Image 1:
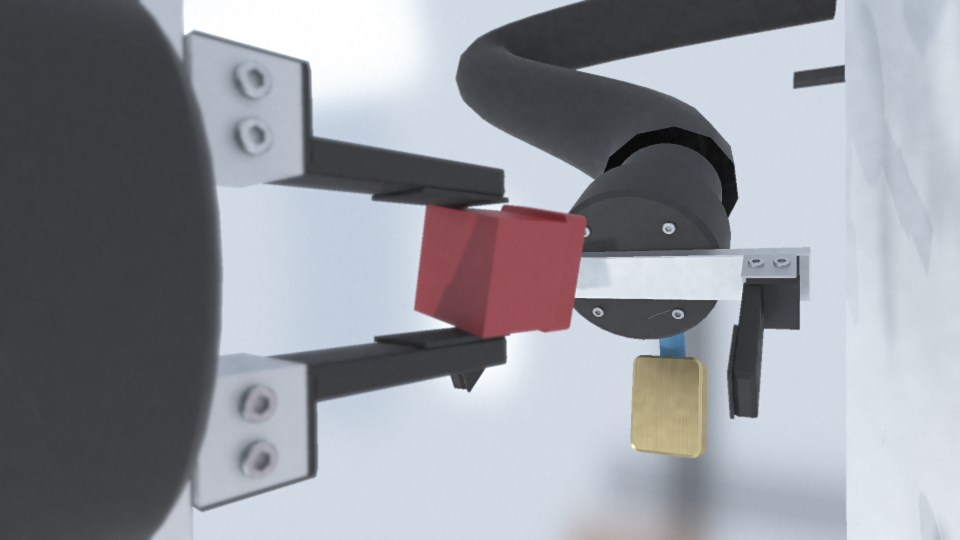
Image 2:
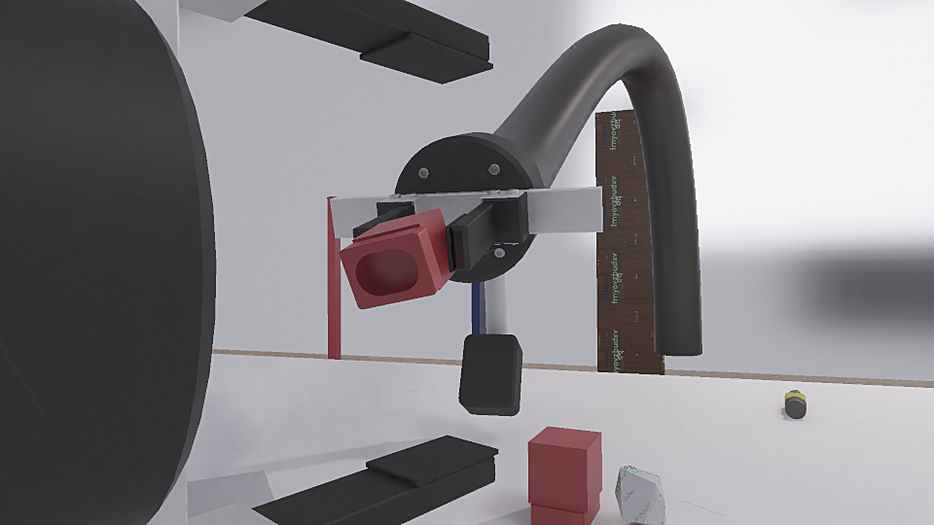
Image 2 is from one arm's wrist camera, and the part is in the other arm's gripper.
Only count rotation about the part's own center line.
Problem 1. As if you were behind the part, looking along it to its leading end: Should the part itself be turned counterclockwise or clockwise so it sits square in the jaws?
counterclockwise
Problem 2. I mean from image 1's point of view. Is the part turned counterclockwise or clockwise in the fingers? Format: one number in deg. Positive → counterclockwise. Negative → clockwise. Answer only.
-11.8
